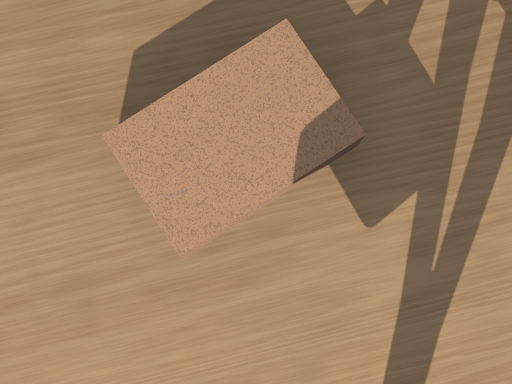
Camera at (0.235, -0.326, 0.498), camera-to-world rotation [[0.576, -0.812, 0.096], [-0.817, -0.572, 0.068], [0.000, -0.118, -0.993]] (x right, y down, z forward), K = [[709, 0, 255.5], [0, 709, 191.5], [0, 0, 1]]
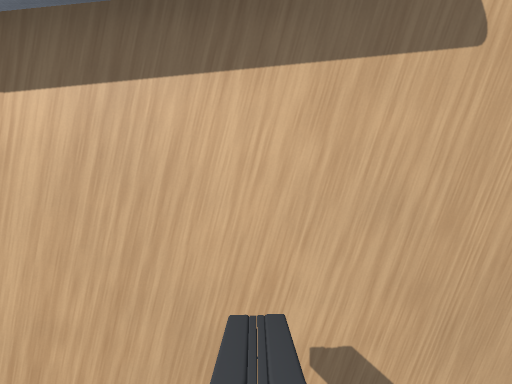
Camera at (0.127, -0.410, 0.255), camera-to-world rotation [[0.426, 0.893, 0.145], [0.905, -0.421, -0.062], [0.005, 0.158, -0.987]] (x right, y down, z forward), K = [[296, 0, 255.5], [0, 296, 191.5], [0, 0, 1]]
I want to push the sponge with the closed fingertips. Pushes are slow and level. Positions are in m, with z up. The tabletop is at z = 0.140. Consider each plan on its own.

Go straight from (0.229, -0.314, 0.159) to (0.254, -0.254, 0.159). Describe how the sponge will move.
It slides, and turns clockwise by about 40° (seen from above).

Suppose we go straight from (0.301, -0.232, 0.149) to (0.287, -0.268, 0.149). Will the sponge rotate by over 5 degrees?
No

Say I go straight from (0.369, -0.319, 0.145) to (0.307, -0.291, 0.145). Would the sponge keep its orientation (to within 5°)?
Yes.

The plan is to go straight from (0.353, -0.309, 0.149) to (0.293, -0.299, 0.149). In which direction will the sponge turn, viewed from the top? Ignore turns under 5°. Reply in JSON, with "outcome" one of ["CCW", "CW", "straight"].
{"outcome": "CW"}

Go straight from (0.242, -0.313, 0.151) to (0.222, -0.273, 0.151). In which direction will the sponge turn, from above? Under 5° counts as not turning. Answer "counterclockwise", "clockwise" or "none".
clockwise

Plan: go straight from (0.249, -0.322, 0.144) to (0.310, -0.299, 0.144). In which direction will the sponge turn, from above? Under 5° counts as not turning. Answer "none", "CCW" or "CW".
CCW

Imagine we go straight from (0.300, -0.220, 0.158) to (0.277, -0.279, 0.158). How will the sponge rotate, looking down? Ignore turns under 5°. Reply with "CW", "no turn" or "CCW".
CCW

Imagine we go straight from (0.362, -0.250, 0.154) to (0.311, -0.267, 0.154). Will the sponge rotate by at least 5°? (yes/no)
yes

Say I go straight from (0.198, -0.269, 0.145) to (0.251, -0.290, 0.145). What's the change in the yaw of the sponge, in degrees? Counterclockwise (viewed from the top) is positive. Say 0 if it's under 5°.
7

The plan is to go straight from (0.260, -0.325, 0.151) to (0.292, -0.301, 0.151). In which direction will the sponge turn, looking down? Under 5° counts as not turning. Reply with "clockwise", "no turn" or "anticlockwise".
anticlockwise

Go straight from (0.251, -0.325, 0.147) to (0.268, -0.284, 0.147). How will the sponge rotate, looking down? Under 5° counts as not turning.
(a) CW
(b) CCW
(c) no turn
a
